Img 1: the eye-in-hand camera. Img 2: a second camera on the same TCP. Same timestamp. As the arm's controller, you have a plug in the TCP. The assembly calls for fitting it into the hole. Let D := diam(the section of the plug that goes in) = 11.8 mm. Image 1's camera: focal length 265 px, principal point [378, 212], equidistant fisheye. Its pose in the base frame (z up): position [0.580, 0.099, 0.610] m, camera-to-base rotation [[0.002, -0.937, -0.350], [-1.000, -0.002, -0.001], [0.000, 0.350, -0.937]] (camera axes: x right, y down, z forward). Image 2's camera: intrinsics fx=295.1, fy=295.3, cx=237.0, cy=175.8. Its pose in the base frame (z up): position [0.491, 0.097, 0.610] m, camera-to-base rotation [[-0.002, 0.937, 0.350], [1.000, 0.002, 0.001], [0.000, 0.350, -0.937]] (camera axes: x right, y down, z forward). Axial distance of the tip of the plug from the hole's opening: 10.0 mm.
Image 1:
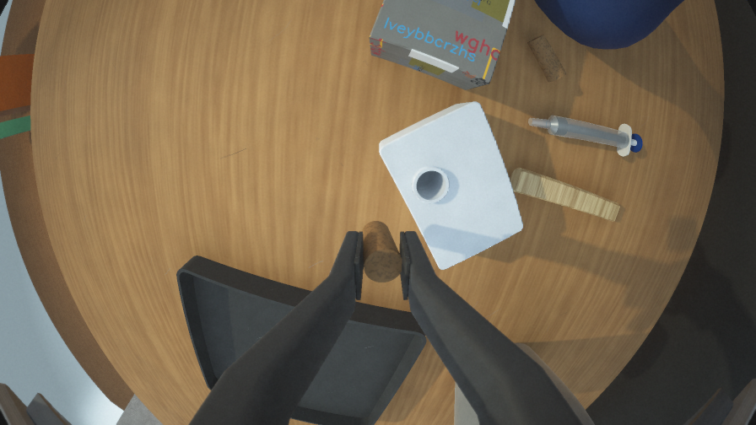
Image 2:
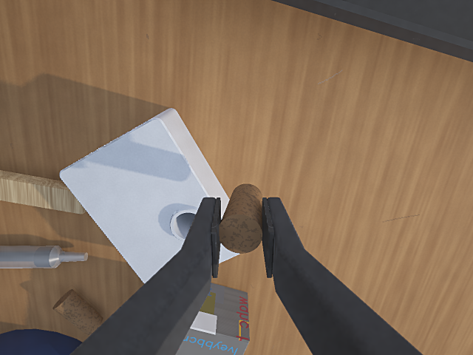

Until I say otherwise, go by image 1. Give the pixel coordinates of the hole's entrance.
[431, 185]
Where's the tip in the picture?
[375, 233]
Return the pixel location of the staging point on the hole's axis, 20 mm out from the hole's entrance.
[442, 200]
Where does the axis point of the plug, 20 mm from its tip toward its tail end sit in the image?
[381, 259]
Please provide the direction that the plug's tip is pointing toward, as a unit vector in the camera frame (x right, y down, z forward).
[-0.11, -0.35, 0.93]
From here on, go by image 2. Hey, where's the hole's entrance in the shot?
[189, 226]
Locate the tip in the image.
[247, 198]
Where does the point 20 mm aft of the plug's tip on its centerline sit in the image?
[241, 226]
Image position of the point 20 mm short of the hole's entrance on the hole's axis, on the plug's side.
[180, 256]
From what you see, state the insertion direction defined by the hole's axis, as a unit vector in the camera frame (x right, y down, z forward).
[0.00, -0.35, 0.94]
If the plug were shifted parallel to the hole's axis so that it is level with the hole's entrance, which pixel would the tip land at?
[246, 187]
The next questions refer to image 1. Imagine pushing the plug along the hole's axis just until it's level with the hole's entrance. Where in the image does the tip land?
[375, 224]
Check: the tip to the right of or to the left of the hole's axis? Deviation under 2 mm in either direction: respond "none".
left
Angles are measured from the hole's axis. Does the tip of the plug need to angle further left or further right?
Further right
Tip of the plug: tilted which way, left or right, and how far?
6° to the left
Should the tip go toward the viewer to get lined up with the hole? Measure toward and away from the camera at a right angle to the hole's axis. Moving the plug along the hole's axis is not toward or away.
yes
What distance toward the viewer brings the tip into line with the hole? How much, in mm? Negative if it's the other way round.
10.0
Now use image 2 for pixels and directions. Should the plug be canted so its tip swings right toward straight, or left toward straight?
Left
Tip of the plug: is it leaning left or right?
Right.
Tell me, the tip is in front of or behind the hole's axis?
in front
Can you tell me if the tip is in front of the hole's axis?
yes
